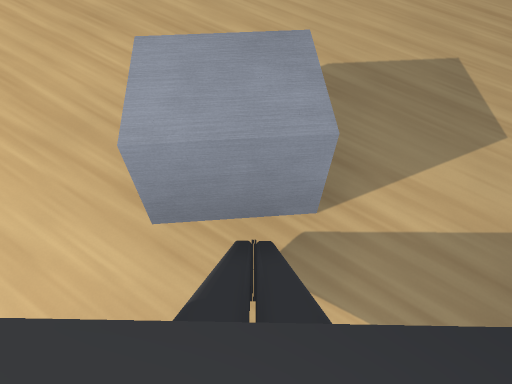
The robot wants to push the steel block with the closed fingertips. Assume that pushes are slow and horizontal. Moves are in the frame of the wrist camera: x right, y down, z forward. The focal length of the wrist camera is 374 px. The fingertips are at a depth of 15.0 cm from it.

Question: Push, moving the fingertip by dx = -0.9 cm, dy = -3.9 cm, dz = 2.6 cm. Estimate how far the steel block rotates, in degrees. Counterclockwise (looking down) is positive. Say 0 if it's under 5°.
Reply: 0
